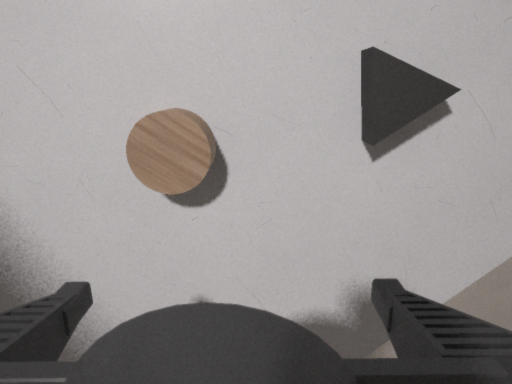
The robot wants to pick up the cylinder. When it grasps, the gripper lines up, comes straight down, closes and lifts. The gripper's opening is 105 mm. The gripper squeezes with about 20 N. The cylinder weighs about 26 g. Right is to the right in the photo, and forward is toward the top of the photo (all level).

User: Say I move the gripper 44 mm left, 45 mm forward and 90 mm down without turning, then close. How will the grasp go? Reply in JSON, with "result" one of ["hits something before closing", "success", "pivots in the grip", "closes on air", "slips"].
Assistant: {"result": "success"}

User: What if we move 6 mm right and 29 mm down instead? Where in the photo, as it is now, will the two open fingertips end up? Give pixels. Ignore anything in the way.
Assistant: [133, 256] and [363, 254]

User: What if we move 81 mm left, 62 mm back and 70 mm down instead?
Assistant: [26, 316] and [195, 314]

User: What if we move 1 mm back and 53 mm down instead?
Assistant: [138, 237] and [338, 235]

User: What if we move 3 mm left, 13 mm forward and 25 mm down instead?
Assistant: [107, 233] and [349, 230]
